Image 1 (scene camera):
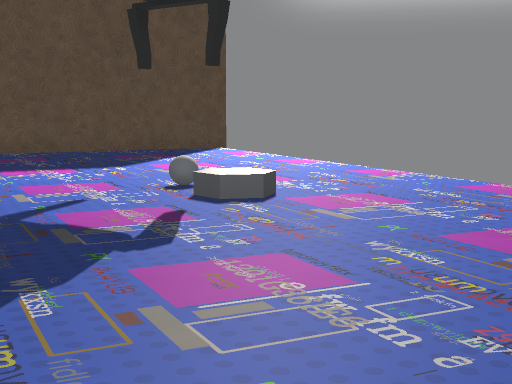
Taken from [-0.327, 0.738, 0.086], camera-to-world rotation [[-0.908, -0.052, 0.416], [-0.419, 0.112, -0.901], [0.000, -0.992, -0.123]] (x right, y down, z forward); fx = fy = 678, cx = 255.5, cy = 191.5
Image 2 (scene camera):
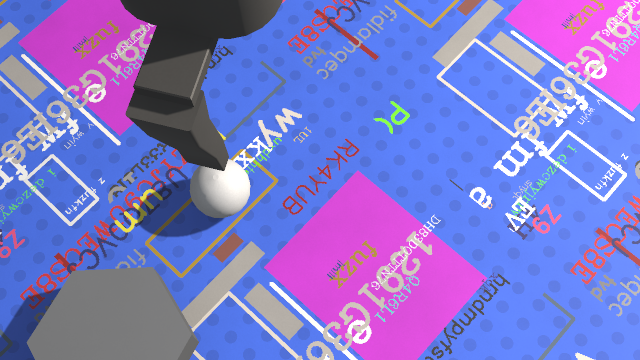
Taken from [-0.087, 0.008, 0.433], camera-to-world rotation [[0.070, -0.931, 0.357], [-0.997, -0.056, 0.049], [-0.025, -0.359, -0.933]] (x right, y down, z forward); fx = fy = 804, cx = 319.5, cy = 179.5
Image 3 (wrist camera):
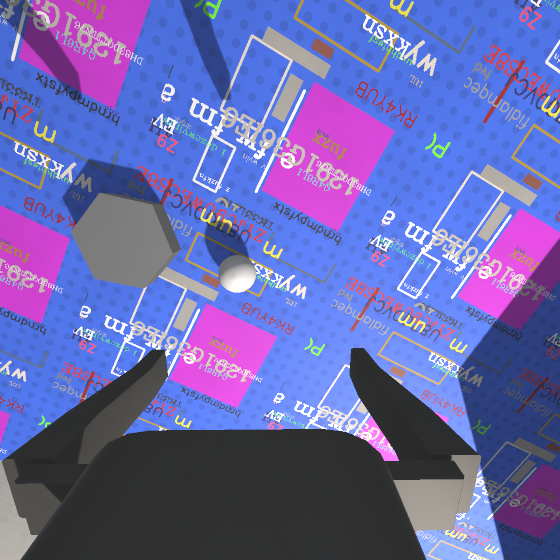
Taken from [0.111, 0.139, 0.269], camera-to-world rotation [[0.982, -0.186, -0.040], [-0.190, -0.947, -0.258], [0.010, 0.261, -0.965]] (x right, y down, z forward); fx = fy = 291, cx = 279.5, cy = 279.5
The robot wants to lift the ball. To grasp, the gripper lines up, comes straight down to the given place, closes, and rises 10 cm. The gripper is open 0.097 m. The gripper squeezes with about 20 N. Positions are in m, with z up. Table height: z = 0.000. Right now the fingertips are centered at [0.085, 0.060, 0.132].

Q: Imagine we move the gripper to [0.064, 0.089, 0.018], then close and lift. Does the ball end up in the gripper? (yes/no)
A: yes

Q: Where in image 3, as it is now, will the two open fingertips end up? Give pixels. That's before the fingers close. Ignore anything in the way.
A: [181, 269] and [291, 269]

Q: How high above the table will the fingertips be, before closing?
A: 0.018 m

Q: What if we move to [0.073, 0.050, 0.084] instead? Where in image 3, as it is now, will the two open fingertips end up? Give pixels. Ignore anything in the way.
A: [179, 342] and [318, 341]

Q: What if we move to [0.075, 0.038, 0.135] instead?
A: [158, 406] and [338, 405]

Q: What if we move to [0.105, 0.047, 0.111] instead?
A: [217, 358] and [376, 357]

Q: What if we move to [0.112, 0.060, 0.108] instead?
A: [223, 334] and [383, 333]

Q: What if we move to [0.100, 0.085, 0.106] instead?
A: [194, 298] and [358, 297]

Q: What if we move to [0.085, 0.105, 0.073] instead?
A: [178, 259] and [320, 258]

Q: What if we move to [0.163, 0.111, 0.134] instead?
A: [296, 241] and [503, 240]

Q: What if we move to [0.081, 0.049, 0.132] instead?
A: [164, 382] and [344, 381]
